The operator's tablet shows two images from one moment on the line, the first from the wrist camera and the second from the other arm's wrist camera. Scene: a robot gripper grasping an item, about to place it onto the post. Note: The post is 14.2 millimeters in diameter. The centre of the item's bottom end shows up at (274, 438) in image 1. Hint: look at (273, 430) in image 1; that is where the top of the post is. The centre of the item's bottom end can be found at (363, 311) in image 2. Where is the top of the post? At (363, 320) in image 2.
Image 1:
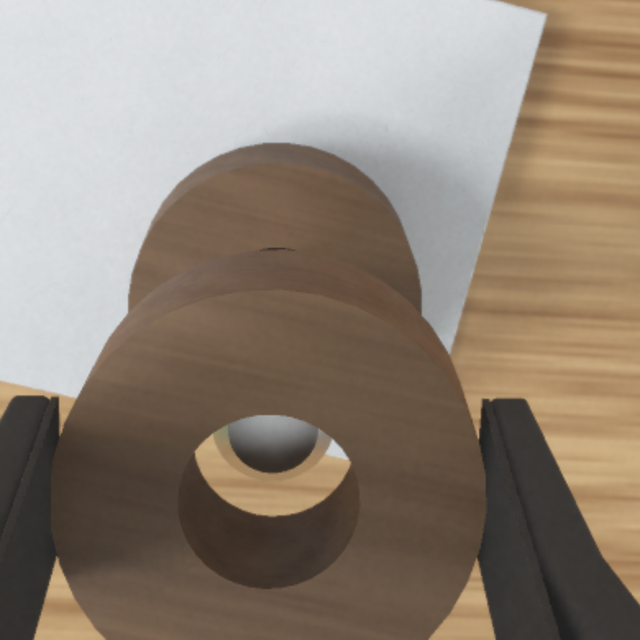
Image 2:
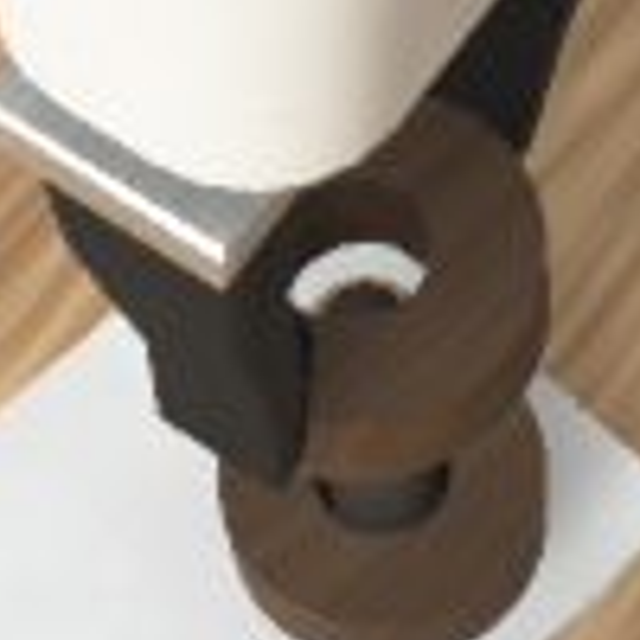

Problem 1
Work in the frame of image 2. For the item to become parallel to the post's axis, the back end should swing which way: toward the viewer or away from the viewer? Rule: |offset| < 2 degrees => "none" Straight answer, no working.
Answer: none

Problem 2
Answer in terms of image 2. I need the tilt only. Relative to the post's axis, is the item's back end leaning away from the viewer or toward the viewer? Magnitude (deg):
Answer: 0 degrees

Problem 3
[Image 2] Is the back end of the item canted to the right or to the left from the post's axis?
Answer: left

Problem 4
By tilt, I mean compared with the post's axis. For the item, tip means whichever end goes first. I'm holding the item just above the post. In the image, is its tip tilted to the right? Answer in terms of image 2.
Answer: Yes
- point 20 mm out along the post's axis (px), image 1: (271, 526)
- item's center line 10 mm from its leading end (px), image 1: (270, 481)
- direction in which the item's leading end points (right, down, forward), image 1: [-0.03, -0.10, 0.99]
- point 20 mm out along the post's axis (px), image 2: (352, 229)
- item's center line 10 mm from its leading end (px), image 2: (354, 267)
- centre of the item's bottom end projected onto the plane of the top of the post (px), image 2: (364, 319)
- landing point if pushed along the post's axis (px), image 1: (274, 430)

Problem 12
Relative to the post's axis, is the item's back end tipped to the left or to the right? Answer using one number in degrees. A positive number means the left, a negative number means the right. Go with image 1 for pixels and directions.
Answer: 2

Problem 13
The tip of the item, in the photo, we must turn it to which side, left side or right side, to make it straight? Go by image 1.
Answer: left
